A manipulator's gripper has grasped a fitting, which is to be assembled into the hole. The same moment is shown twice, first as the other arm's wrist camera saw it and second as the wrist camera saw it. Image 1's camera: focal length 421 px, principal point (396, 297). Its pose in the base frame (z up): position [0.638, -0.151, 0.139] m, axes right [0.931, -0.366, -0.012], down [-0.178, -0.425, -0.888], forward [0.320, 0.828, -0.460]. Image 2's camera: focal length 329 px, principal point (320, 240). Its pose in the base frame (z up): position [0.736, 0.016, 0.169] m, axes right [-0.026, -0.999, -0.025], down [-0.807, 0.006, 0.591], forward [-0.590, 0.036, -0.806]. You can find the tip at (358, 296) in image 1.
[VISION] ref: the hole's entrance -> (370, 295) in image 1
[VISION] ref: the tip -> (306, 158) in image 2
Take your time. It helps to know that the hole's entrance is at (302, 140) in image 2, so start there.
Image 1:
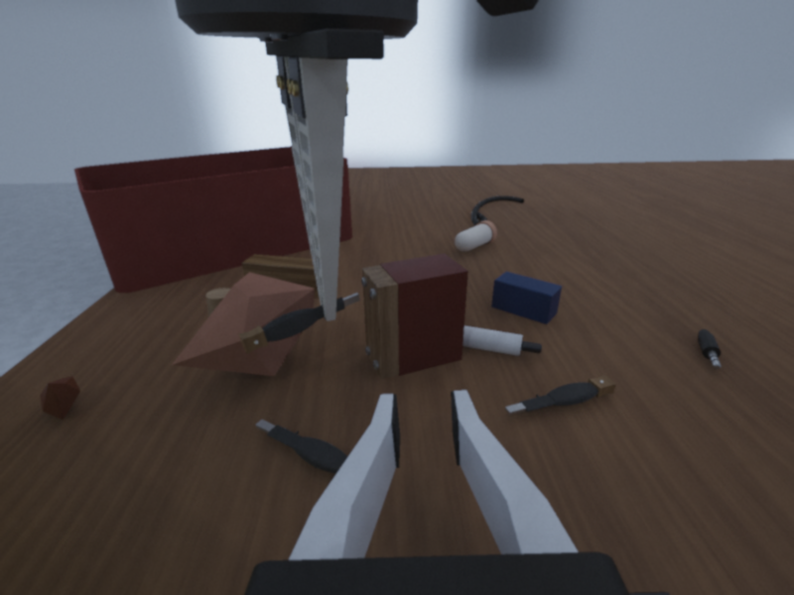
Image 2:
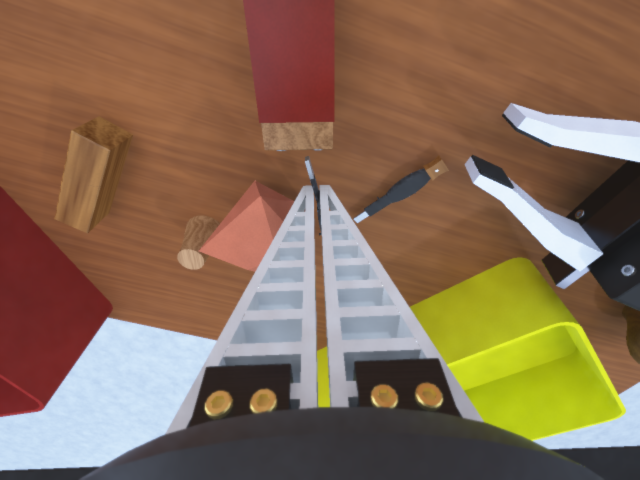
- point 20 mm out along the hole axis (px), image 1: (331, 303)
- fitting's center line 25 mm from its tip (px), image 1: (311, 315)
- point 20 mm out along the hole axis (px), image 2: (305, 187)
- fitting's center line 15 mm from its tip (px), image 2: (315, 189)
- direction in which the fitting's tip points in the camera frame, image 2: [-0.22, -0.72, -0.66]
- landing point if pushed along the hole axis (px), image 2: (306, 142)
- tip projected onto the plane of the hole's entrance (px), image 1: (371, 294)
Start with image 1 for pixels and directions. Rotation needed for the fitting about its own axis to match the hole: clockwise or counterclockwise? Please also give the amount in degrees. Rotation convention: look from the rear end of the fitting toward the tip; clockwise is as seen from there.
Can't tell exactly from this view: somewhere between 9° clockwise and 22° counterclockwise. I'd look again from closer, or from another side.
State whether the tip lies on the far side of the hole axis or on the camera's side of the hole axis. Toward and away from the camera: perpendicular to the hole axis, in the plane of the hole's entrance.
camera's side
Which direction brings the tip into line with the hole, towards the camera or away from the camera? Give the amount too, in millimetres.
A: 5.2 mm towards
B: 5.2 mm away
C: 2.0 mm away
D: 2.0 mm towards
C
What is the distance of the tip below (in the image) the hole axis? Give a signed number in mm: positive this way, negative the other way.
-0.7
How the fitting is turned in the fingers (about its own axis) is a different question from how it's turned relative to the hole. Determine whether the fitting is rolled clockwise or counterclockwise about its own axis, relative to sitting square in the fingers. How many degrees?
Hard to tell from this view: probably between 9° clockwise and 22° counterclockwise. A closer look or another angle would help.
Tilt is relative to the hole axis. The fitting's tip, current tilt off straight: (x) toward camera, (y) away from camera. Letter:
y
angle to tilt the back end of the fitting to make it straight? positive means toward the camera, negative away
-7°
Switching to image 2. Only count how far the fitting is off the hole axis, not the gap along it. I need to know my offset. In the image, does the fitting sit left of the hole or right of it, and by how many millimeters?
Right of it, 1.3 mm
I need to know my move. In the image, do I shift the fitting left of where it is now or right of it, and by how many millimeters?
Left of it, 1.3 mm
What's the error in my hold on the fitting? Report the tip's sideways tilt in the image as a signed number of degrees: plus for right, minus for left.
-12°
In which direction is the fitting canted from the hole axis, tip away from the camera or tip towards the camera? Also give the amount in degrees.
6° towards
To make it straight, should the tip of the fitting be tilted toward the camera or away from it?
The tip should be tilted 6° away from the camera.
